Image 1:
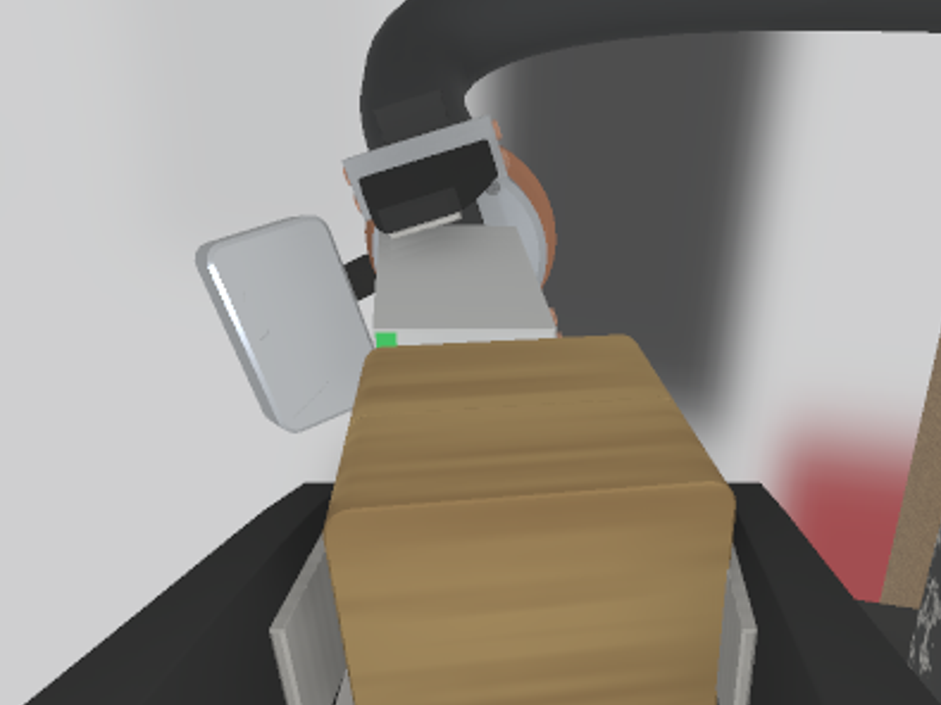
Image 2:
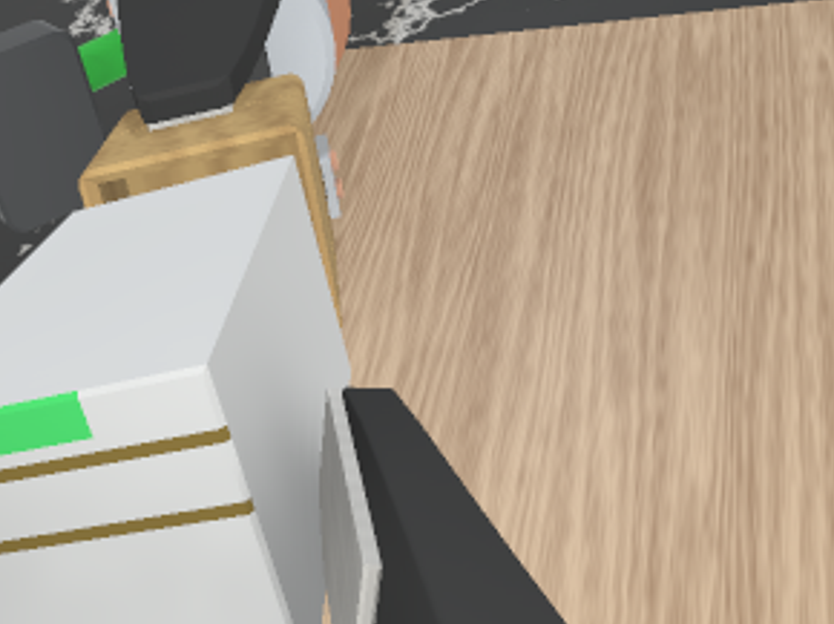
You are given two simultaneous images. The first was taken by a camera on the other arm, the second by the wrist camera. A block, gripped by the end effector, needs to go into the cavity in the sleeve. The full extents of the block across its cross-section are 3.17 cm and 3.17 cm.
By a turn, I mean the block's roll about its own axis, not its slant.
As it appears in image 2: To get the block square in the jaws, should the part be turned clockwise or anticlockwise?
clockwise
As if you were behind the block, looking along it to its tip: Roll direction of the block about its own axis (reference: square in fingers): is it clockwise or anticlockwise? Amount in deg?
anticlockwise, 18°
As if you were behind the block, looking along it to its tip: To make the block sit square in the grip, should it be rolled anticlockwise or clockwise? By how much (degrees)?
clockwise, 18°
